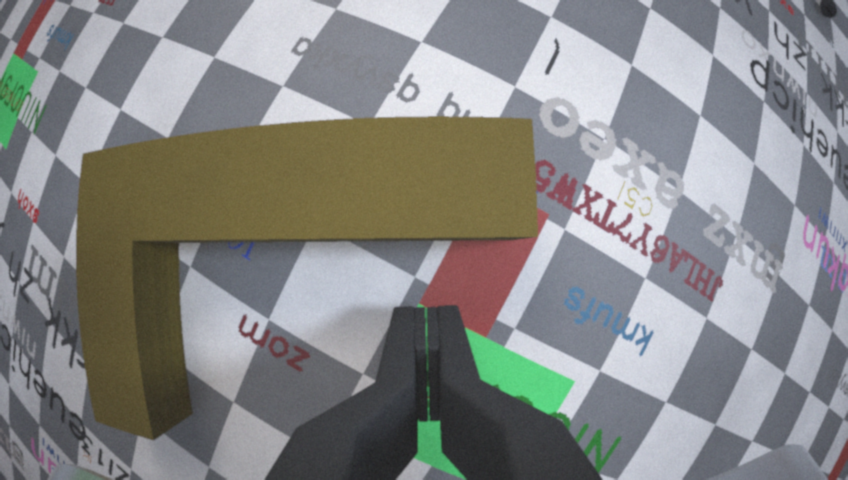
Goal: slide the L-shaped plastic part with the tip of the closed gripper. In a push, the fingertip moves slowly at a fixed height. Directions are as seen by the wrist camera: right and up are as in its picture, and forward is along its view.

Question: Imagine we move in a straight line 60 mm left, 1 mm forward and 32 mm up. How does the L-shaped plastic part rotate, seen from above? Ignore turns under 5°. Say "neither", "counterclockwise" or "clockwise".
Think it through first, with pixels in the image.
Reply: The push goes from (426, 345) to (205, 215).
In the image, it goes mostly left.
The center of mass is at (217, 239). Projected to the push's height, it's at (223, 239).
The push's line passes above the center of mass.
Pushing left, above the center of mass, turns it counterclockwise.
Answer: counterclockwise
